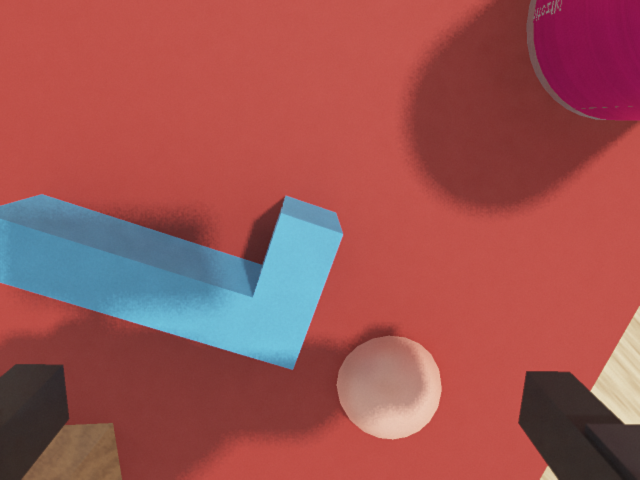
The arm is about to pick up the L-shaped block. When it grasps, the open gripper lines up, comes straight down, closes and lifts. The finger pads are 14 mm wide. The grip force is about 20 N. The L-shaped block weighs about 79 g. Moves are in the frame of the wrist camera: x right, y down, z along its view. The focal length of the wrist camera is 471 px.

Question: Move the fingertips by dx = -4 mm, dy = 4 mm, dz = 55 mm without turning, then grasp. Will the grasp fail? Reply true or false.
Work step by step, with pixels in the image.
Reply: Open fingertips: [141, 350] and [442, 355]
Their height above the table: 21 mm
Way in: clear.
The fingers overlap it by 13 mm from their tips.
They meet a corner or a slope.
That's too steep for friction to hold.
Answer: true

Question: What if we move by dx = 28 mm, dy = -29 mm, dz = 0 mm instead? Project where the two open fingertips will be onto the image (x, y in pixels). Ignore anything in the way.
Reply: [191, 261] and [637, 271]

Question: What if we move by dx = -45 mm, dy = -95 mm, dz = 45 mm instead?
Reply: [4, 52] and [326, 64]

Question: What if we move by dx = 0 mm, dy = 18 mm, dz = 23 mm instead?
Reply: [113, 427] and [485, 431]

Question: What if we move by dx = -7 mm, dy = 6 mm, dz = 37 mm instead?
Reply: [109, 371] and [448, 375]

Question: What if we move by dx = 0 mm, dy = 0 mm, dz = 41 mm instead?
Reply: [138, 348] and [466, 353]
